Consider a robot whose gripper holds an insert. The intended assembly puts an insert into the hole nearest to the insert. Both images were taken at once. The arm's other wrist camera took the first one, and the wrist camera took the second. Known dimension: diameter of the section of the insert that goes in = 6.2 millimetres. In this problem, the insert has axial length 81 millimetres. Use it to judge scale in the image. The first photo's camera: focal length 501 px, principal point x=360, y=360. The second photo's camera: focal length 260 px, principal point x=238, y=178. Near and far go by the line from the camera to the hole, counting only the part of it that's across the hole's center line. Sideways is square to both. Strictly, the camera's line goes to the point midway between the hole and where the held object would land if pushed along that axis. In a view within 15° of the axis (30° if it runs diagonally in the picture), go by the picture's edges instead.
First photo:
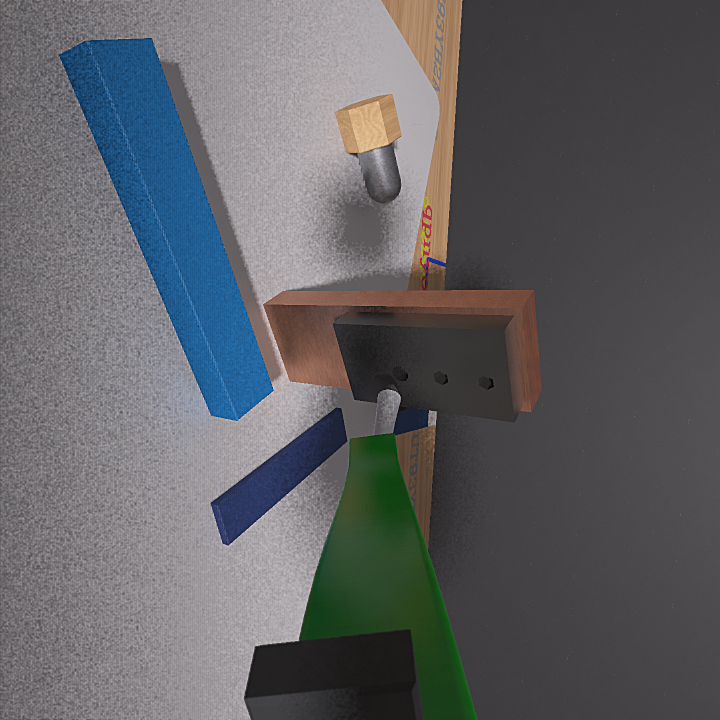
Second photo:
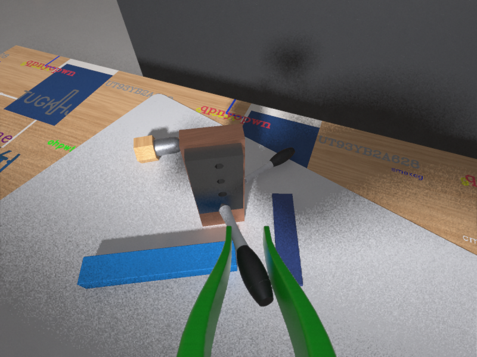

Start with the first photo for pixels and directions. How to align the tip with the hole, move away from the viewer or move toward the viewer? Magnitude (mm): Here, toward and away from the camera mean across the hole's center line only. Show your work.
The first photo: tip at x=391, y=386, hole at x=400, y=373
The second photo: tip at x=222, y=204, hole at x=222, y=194
Let g be the gap along the axis, d the offset away from the first photo's camera, and s the offset to the right in the first photo
s ≈ 0.6 mm
In the first photo it looks 5.9 mm out along the axis: 0.69 g + 0.72 d = 5.9
In the second photo it looks -1.0 mm across the axis (right is positive): 0.72 d + 0.7 s = -1.0
Solving: g = 10.6 mm, d = -2.0 mm
Final answer: 2.0 mm away
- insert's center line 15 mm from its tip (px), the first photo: x=386, y=415
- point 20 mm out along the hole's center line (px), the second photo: x=225, y=216
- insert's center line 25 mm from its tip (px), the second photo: x=232, y=227
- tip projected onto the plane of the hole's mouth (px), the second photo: x=221, y=193
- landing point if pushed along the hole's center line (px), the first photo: x=403, y=372
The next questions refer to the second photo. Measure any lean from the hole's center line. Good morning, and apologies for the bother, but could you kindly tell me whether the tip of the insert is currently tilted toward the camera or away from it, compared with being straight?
Away
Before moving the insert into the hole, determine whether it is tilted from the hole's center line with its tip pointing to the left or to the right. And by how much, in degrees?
12° left
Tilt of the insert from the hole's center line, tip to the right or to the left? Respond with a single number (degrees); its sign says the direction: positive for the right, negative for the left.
-12
